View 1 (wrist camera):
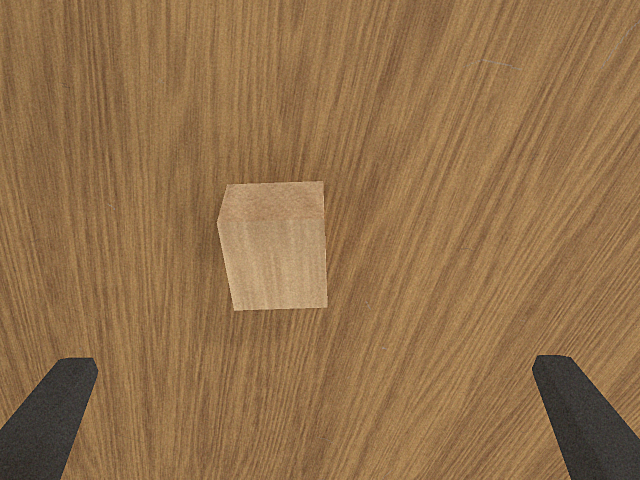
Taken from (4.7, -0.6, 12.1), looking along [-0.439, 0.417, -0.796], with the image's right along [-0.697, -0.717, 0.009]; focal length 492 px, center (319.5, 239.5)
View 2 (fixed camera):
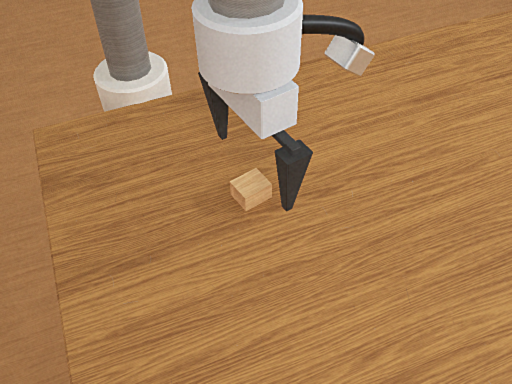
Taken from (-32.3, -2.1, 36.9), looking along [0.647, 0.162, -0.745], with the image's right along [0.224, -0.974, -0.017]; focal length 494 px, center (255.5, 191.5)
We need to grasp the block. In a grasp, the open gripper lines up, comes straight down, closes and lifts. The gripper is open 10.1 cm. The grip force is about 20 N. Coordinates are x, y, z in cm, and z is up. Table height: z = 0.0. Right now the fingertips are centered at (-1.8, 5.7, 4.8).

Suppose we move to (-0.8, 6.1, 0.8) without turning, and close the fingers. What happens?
It's held firmly, and lifts cleanly.

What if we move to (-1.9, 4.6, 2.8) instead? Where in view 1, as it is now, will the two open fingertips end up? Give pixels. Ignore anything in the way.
(148, 282) and (546, 280)

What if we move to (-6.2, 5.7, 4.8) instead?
(241, 438) and (615, 436)
